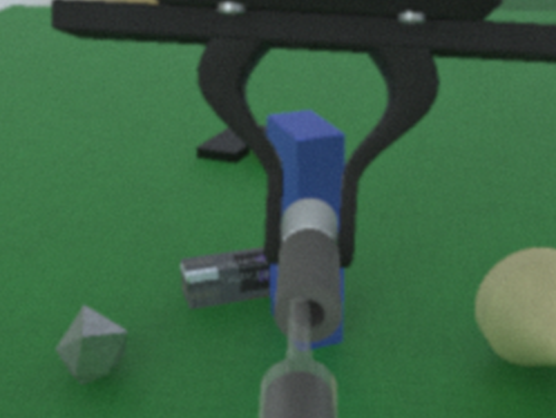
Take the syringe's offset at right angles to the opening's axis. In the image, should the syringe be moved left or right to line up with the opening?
Right
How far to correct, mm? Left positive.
-1.6 mm
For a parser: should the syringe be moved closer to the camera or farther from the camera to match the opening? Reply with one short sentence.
It should be moved farther from the camera.
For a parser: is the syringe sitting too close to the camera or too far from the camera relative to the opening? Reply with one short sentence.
It is too close to the camera.
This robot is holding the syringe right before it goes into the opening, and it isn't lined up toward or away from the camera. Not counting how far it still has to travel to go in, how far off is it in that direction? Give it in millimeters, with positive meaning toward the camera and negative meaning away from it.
+2.1 mm
